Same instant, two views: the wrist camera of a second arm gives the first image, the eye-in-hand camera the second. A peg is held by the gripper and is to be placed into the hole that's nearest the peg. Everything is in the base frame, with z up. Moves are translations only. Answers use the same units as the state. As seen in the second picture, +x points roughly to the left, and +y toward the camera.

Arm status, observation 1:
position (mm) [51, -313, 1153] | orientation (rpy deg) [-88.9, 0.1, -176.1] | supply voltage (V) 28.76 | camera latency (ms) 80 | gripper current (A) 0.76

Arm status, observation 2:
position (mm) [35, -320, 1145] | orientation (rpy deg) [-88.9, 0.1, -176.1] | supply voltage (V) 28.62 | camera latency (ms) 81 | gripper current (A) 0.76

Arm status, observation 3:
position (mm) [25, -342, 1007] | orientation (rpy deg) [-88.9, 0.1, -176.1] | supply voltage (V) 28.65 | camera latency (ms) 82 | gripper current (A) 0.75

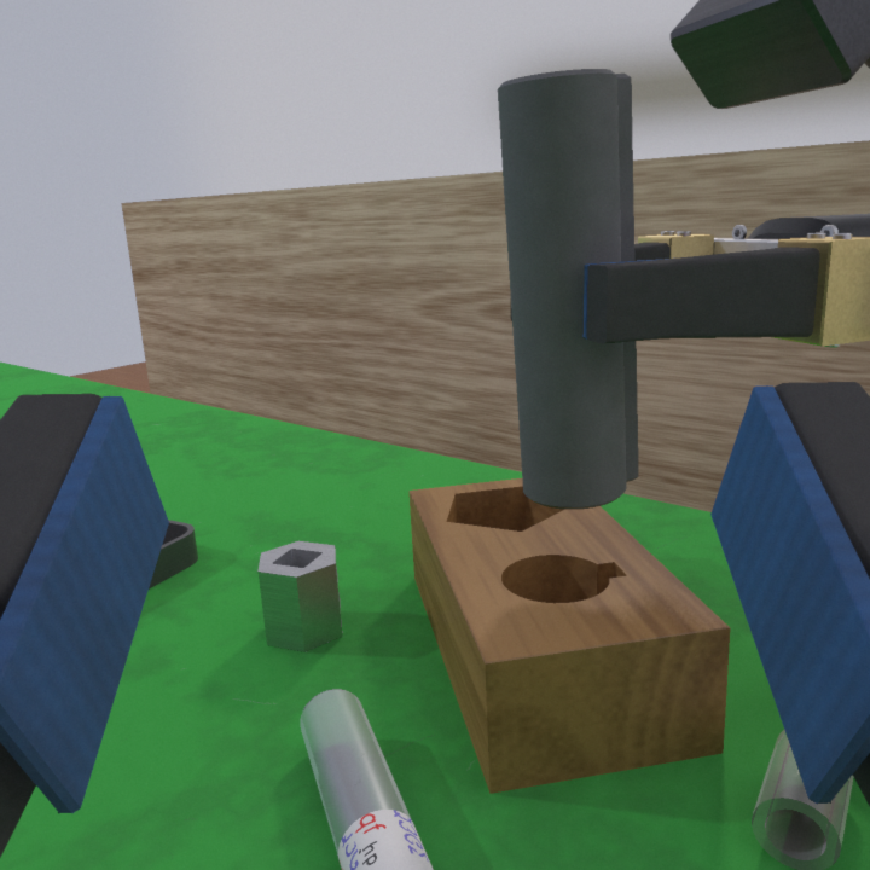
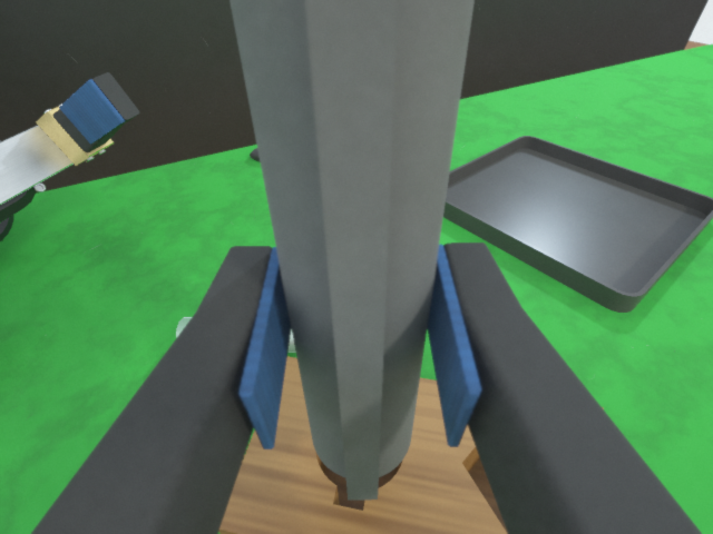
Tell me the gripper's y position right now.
-342 mm
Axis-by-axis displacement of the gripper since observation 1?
[-26, -29, -146]
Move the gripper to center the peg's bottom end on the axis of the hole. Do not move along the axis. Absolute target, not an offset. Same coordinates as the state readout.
[26, -349, 1007]
